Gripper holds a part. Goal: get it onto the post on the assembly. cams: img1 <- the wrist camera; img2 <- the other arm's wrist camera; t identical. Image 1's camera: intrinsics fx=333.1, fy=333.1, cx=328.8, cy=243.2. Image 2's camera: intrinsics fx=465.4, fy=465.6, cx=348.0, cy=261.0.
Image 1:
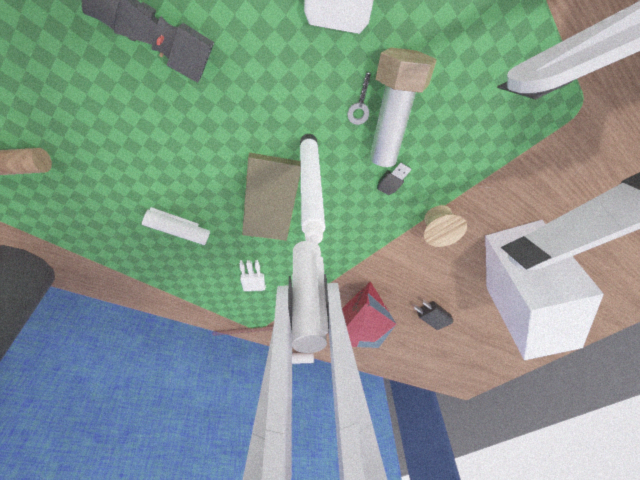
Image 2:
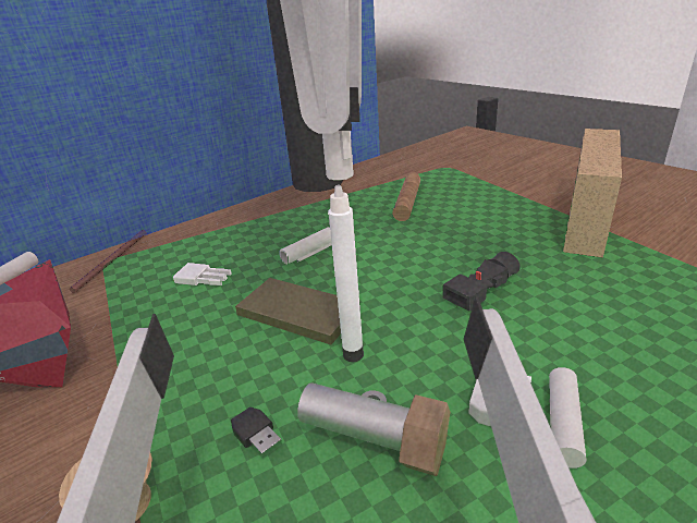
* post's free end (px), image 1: [314, 244]
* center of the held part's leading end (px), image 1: [306, 250]
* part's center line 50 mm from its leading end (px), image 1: [309, 337]
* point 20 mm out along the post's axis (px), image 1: [315, 273]
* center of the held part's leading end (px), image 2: [340, 175]
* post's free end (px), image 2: [338, 185]
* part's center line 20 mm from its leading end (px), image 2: [336, 136]
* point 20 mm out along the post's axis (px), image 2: [334, 147]
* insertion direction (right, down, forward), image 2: [0.07, 0.86, 0.51]
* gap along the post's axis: 4.1 mm
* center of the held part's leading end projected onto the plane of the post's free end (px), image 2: [340, 183]
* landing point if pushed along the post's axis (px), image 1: [306, 244]
